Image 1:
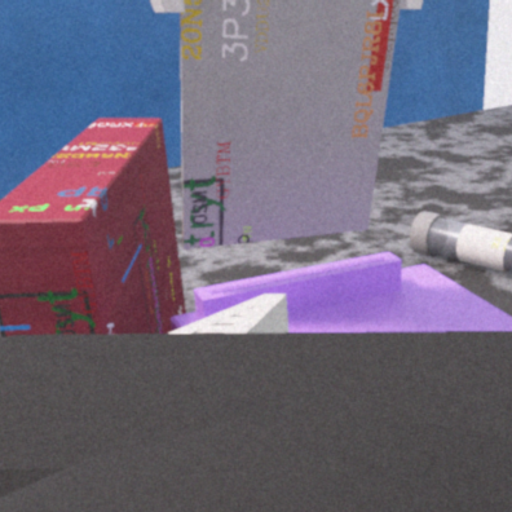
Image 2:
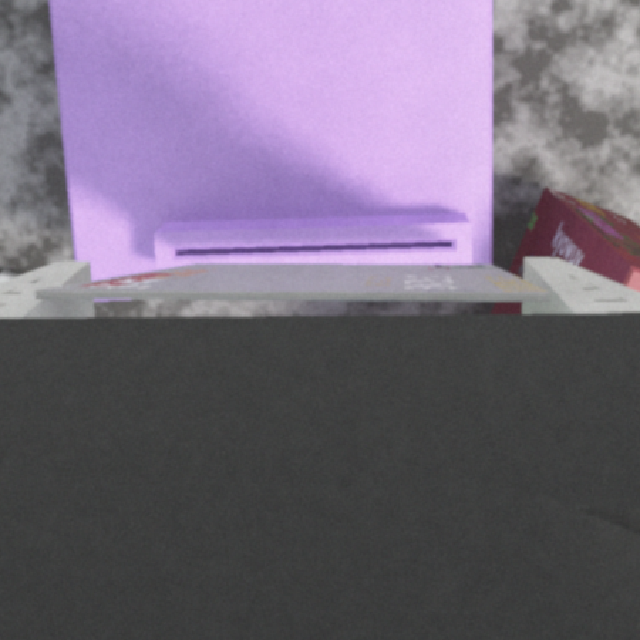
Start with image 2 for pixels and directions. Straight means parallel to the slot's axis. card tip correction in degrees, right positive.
-3
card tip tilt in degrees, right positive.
3
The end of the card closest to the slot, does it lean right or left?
It leans right.
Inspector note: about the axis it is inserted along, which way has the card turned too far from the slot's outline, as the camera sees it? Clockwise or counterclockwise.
clockwise
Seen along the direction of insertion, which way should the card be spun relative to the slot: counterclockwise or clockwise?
It should be spun counterclockwise.
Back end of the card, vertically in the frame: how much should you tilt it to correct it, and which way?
11°, down
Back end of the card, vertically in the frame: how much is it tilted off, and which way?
11°, up
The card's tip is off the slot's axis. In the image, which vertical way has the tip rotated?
Down
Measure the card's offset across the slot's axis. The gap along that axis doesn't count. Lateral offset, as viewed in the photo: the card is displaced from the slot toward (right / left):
Right
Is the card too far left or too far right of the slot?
right
